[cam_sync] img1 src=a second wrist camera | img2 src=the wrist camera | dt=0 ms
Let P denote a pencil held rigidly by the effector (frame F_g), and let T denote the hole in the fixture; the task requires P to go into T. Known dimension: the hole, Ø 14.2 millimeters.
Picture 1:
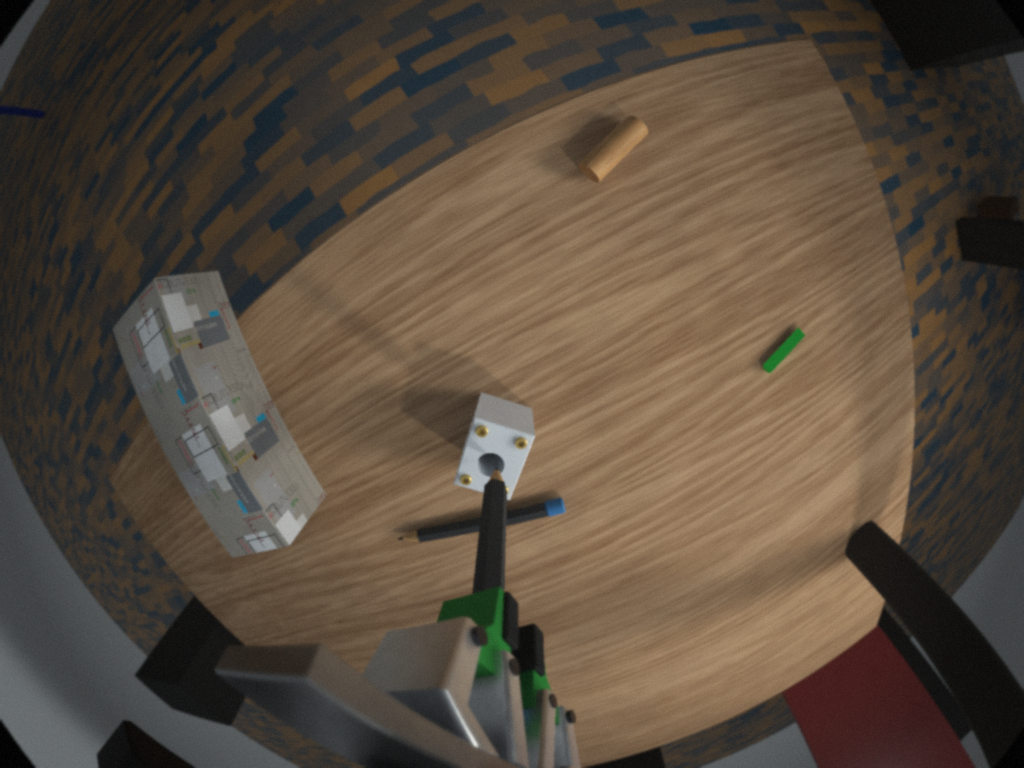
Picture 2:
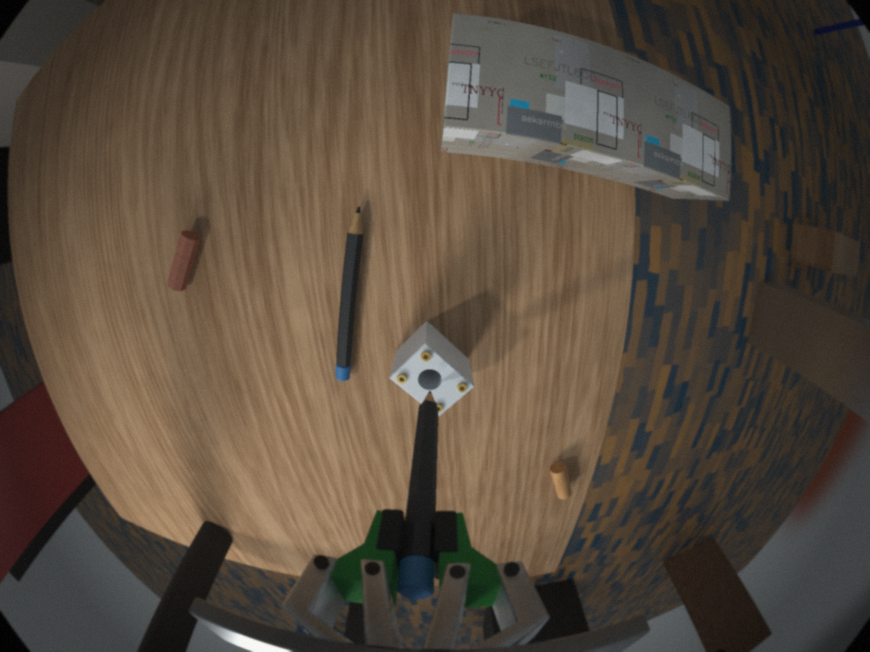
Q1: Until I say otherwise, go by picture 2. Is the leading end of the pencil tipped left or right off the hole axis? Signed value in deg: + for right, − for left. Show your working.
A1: Leading end at (430, 391)
50 mm back along its center line: (425, 447)
If it were straight, that would be at (429, 448)
The difference has a component of 3.5 px left
At about 2.25 px/mm, that's 3.5 / 2.25 = 1.6 mm
Its tail end leans asin(1.6 / 50) = 2° that way, so its leading end points right
Answer: +2
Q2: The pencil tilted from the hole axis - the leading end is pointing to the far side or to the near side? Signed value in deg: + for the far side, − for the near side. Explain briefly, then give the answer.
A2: Leading end at (430, 391)
50 mm back along its center line: (425, 447)
If it were straight, that would be at (429, 448)
The difference has a component of 0.6 px to the near side
At about 1.66 px/mm, that's 0.6 / 1.66 = 0.4 mm
Its tail end leans asin(0.4 / 50) = 0° that way
Answer: 0
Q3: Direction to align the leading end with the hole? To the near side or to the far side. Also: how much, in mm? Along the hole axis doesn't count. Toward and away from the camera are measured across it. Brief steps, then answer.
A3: Picture 2: leading end at (430, 391), hole at (429, 379)
Picture 1: leading end at (497, 468), hole at (490, 464)
Let g be the gap along the axis, d the offset away from picture 2's camera, and s the offset to the right in picture 2
s ≈ 0.2 mm
In picture 2 it looks 6.8 mm out along the axis: 0.48 g + 0.87 d = 6.8
In picture 1 it looks 1.2 mm out along the axis: 0.49 g - 0.47 d - 0.74 s = 1.2
Solving: g = 6.7 mm, d = 4.1 mm
Answer: 4.1 mm to the near side
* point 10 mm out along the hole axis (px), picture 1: (489, 474)
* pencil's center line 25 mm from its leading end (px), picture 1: (495, 497)
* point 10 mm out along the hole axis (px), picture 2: (429, 388)
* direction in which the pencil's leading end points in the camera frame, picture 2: [0.02, -0.32, 0.95]
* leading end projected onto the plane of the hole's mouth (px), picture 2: (430, 385)
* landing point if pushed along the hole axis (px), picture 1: (497, 461)
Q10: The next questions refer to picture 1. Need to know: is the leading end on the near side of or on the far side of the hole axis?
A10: near side
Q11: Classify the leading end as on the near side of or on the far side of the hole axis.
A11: near side
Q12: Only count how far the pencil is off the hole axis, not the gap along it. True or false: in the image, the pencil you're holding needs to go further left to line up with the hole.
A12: True
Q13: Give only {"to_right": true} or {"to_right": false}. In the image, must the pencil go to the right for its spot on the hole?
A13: {"to_right": false}
